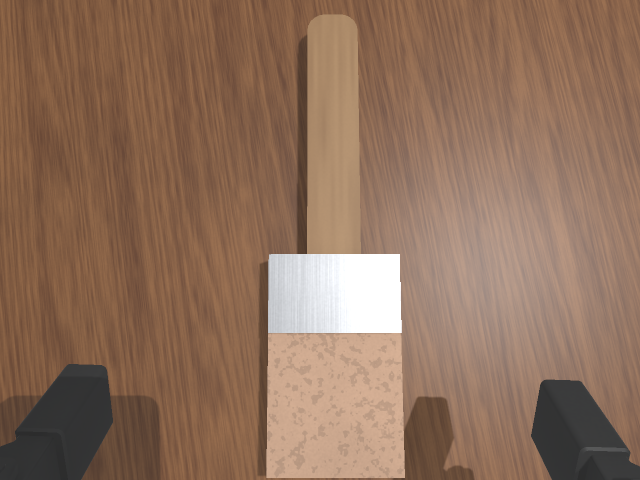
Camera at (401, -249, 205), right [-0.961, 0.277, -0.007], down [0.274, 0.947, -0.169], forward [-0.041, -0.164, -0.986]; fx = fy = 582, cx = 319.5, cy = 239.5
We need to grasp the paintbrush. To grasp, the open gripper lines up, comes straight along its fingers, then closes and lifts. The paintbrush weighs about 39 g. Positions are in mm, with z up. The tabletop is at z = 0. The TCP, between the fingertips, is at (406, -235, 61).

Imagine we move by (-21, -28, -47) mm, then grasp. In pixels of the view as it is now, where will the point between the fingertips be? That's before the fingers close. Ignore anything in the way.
(358, 284)

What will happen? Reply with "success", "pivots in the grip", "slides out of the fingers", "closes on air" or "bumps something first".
success

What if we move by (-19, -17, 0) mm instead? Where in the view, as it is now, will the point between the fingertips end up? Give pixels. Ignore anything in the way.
(376, 310)

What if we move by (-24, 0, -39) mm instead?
(397, 366)

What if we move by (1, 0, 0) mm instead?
(319, 402)

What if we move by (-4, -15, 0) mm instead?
(320, 337)

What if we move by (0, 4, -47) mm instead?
(325, 398)
